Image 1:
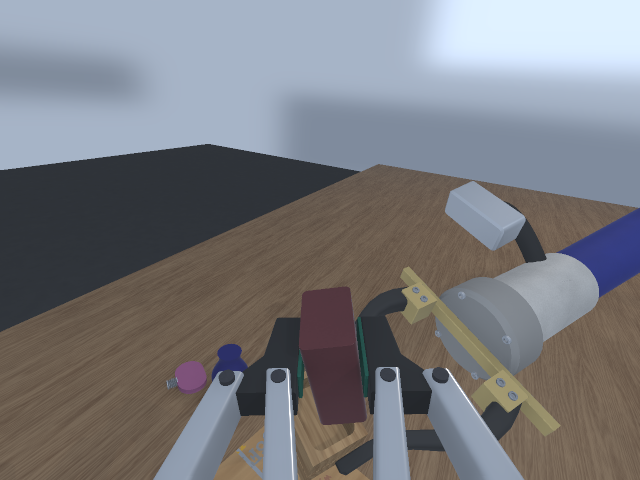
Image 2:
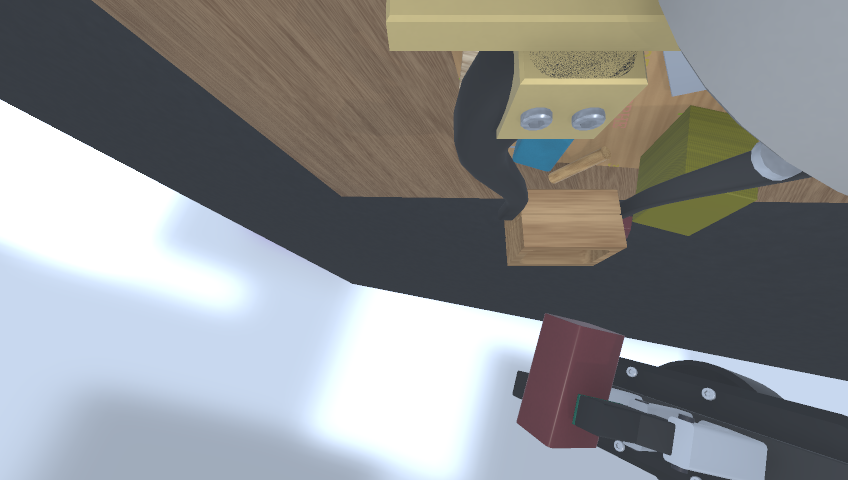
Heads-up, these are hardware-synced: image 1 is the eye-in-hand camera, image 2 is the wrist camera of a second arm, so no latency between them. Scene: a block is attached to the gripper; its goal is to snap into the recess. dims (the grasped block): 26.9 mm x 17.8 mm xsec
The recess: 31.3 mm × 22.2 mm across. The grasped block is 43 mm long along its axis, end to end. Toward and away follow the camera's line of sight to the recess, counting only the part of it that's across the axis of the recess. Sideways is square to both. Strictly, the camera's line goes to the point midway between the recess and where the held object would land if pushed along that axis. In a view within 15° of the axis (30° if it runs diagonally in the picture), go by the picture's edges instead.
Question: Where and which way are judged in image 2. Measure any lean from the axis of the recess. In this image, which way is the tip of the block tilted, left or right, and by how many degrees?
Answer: Right, 20.3 degrees

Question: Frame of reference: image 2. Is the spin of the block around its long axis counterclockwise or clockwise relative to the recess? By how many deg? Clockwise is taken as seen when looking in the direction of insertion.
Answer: 30.2° clockwise

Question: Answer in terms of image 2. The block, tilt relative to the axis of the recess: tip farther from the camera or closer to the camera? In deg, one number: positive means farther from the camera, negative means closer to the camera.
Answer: -8.4

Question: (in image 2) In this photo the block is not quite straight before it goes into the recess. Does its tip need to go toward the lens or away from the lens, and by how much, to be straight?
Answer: Away from the lens, 8.4°
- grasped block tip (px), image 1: (341, 390)
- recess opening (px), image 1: (320, 408)
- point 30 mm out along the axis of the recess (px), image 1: (335, 375)
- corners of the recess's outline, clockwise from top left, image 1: (284, 387), (323, 370), (358, 430), (316, 454)
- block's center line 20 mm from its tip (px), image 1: (335, 359)
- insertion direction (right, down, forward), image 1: [-0.21, 0.76, 0.62]
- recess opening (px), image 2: (561, 257)
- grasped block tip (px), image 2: (584, 324)
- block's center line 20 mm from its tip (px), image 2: (571, 375)
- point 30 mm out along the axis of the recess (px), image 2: (570, 333)
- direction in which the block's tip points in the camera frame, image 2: [0.27, -0.96, 0.04]
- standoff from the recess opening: 27 mm
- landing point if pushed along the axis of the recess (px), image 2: (575, 257)
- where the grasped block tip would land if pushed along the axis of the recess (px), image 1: (327, 419)

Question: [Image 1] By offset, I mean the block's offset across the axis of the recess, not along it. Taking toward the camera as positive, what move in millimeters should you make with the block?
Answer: -3 mm

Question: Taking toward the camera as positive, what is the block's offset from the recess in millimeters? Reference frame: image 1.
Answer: 3 mm
